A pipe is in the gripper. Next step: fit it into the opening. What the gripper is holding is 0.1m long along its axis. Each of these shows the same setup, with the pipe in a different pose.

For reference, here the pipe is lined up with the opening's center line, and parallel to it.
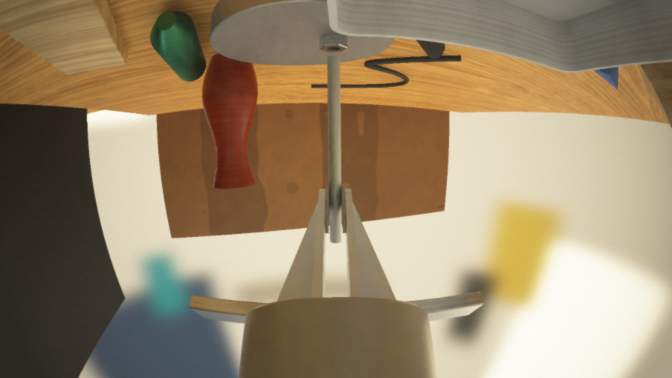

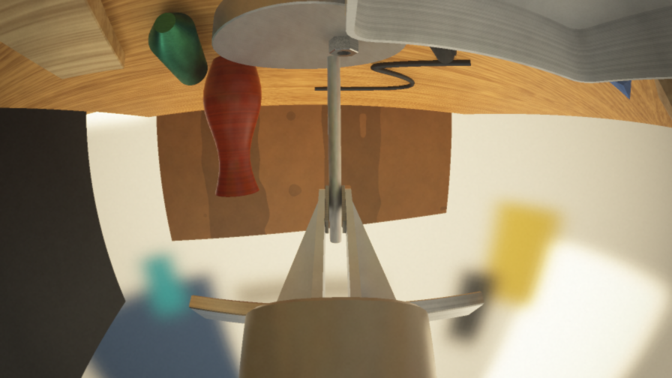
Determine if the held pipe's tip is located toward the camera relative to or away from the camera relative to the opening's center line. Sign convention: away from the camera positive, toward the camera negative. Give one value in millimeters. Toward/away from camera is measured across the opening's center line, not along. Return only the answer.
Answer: 6.7
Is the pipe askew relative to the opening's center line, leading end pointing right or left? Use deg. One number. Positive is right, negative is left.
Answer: 0
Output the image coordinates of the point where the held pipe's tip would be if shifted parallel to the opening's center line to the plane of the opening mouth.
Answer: (333, 57)
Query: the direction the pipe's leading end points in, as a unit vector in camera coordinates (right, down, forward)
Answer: [-0.01, -0.97, -0.23]

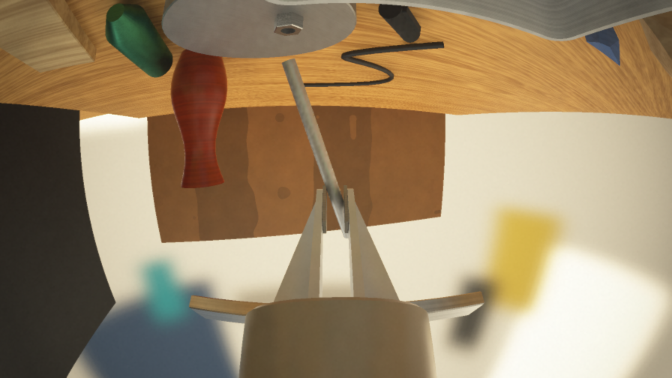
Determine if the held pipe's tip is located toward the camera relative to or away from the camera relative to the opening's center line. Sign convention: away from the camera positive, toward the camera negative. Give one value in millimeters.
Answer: 2.2
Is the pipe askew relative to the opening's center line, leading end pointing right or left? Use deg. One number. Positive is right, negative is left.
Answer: -19
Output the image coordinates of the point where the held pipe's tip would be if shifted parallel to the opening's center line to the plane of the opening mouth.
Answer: (288, 32)
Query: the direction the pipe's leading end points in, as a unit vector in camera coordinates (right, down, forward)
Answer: [-0.30, -0.87, -0.39]

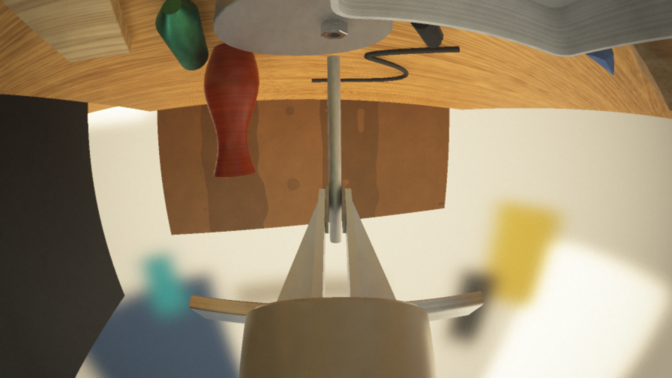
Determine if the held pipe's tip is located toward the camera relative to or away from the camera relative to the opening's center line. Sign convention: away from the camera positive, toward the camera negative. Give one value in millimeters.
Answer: -2.3
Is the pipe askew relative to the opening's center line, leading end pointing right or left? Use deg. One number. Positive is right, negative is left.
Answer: 0
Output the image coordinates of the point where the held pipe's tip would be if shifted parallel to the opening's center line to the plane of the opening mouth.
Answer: (333, 33)
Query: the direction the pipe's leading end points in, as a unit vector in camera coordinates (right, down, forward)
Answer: [-0.01, -0.97, -0.23]

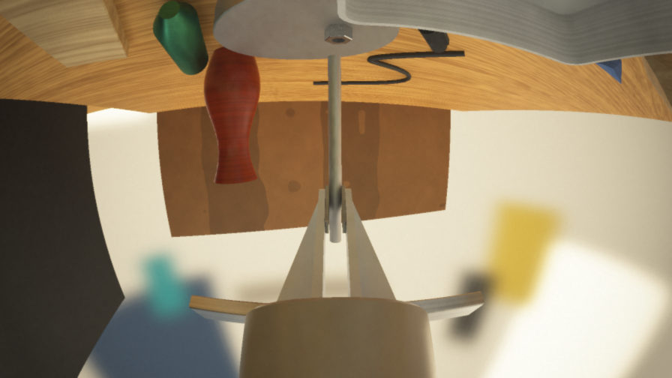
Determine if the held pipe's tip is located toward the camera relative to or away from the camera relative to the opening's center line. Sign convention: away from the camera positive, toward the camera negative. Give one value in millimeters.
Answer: 0.2
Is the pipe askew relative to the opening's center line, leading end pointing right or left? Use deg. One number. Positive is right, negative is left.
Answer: 0
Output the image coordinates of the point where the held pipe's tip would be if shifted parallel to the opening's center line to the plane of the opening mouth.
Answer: (334, 40)
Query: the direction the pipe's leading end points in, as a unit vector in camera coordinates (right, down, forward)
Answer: [0.00, -0.97, -0.26]

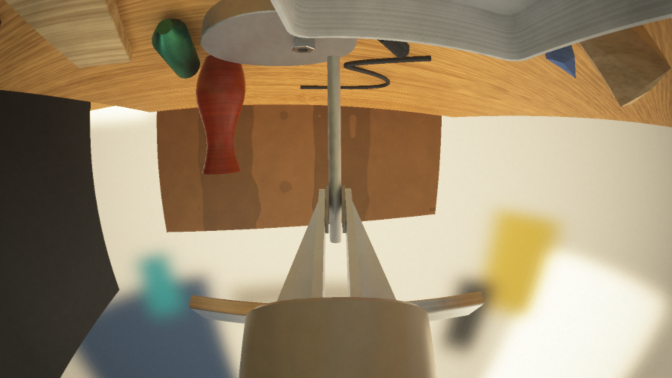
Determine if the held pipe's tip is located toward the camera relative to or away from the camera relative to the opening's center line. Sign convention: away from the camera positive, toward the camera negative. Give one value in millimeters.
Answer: -23.4
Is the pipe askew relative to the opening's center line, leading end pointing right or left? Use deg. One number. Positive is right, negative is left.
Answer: -2
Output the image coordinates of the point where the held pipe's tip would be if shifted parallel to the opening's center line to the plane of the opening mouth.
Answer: (333, 36)
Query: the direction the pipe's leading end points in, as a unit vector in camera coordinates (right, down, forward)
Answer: [-0.01, -0.97, -0.23]

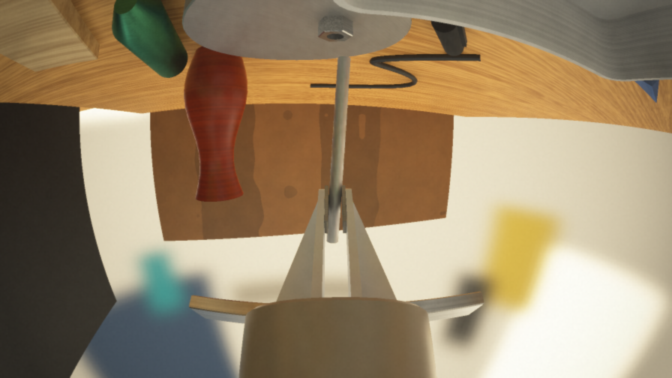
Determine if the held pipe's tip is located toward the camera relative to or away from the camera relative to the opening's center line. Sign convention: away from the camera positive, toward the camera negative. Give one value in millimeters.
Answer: 29.4
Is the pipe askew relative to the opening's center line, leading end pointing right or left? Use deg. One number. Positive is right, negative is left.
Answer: 3
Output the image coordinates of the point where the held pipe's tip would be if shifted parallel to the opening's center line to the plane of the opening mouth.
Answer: (344, 56)
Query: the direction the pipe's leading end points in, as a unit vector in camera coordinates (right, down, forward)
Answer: [0.06, -0.97, -0.22]

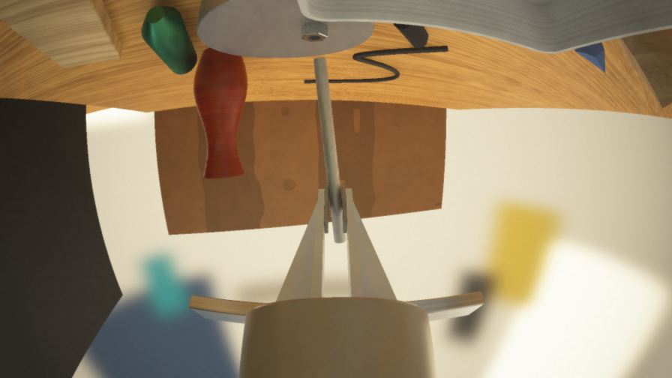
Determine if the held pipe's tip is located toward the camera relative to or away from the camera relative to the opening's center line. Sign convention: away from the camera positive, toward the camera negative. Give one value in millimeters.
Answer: -1.4
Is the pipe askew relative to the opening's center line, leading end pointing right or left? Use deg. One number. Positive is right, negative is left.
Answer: -6
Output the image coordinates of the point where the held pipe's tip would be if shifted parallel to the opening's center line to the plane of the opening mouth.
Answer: (319, 37)
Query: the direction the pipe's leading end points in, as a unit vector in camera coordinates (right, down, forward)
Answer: [-0.11, -0.97, -0.21]
